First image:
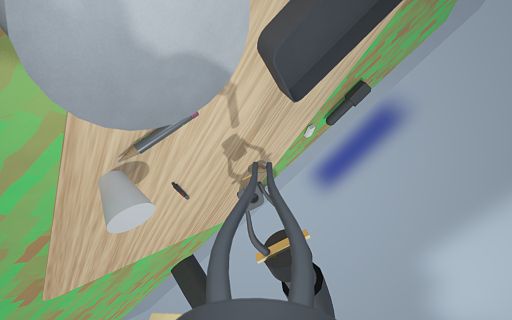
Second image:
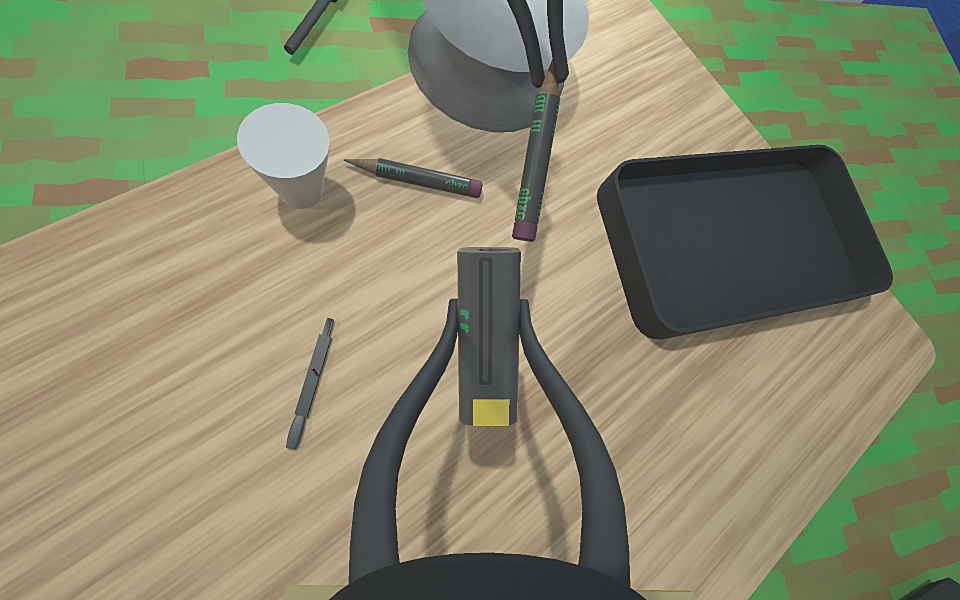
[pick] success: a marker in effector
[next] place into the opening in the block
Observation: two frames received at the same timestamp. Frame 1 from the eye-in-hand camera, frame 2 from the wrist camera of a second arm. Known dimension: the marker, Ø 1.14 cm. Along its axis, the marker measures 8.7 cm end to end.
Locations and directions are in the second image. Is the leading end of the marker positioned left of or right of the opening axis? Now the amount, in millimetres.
right, 13 mm
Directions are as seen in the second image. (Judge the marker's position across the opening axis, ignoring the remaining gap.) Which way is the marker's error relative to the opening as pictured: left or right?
Right
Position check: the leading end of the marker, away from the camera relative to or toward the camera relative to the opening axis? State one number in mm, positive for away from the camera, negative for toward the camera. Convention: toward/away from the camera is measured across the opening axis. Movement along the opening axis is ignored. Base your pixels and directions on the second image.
31
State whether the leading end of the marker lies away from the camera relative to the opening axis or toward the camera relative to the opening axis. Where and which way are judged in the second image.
away
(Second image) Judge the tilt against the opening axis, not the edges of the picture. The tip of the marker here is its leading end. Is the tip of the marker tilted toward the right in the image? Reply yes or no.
no
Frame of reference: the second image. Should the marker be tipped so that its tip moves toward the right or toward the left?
Its tip should move toward the right.
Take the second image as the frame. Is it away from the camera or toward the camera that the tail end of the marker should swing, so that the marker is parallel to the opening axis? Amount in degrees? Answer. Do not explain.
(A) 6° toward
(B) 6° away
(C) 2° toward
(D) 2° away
A
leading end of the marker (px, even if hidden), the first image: (252,169)
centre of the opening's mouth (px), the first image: (253,198)
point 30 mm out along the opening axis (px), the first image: (253,205)
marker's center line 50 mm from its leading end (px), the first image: (258,167)
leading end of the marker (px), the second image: (523,240)
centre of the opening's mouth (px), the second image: (493,249)
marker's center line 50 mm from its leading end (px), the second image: (541,134)
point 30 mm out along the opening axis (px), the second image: (493,174)
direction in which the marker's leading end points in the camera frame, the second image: [-0.17, 0.98, 0.10]
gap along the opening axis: 2 mm
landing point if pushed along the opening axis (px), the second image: (523,244)
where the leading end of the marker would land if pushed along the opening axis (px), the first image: (252,169)
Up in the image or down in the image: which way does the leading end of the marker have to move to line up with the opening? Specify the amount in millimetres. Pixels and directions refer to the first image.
down, 34 mm
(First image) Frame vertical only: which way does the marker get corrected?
Toward the bottom
